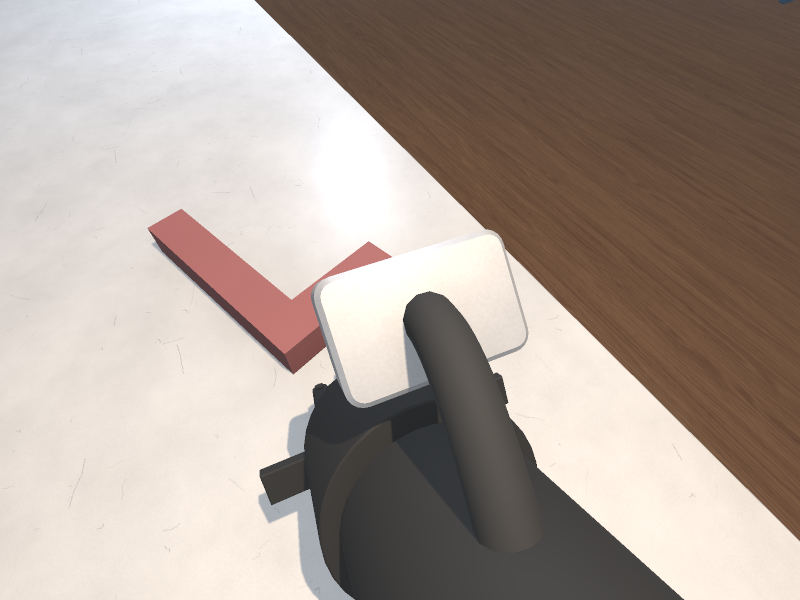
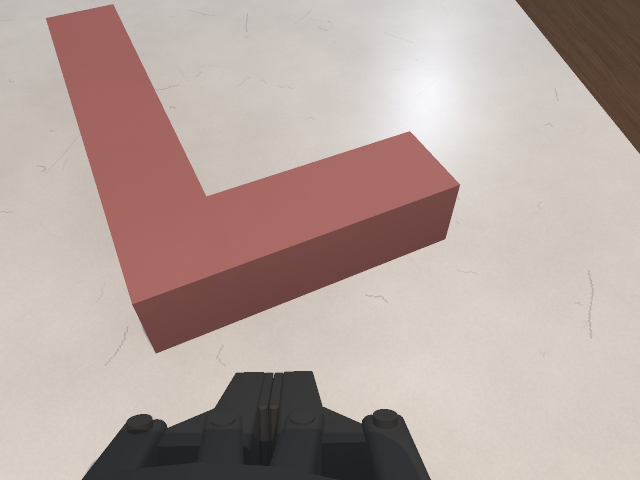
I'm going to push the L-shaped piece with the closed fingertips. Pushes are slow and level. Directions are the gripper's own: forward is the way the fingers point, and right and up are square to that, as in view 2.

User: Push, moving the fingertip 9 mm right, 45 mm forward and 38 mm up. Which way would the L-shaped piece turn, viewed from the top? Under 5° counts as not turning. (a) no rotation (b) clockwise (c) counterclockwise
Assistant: c

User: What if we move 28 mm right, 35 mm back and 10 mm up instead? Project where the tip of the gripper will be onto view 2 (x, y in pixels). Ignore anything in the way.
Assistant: (427, 464)

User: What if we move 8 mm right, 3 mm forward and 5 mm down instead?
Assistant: (308, 429)

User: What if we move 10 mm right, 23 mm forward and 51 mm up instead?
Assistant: (313, 192)
